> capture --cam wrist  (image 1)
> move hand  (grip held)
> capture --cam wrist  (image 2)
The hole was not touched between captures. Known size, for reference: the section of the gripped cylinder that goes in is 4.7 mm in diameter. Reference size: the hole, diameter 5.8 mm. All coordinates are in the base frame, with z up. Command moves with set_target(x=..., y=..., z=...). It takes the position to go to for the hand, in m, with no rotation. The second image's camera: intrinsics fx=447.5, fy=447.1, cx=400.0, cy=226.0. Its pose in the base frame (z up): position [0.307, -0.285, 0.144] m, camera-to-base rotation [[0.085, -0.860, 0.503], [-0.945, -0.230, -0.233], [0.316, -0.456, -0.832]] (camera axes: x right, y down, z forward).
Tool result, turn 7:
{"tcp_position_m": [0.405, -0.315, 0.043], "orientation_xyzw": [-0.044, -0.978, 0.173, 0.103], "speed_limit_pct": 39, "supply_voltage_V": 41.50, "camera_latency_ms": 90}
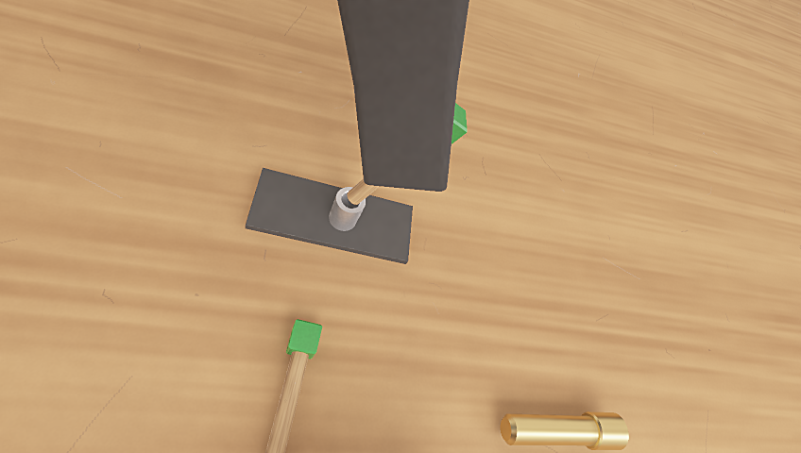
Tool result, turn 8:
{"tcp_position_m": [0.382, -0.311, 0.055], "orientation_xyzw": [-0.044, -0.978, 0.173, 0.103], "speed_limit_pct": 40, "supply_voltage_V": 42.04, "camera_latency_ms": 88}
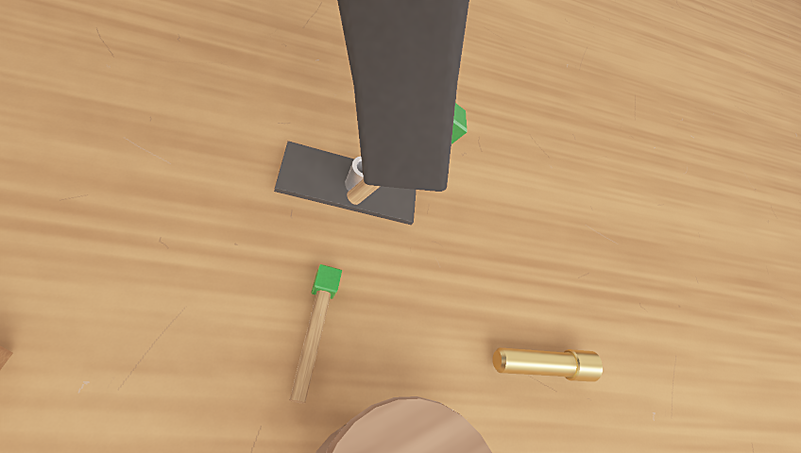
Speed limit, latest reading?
40%
